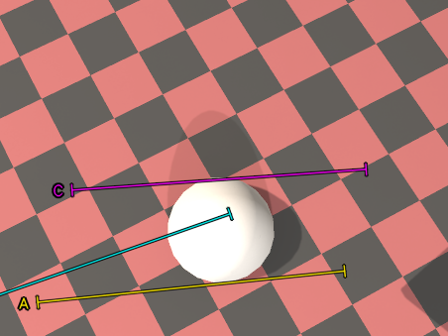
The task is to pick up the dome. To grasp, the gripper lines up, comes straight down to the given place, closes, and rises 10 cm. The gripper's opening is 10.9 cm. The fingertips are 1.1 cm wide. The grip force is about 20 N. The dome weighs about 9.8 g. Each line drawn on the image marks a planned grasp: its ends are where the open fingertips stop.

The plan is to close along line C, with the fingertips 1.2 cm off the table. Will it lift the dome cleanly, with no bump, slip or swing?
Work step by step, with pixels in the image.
Open fingertips: (72, 190) and (366, 169)
Way in: clear.
The fingers overlap it by 0.5 cm from their tips.
They meet a corner or a slope.
That's too steep for friction to hold.
Answer: No.
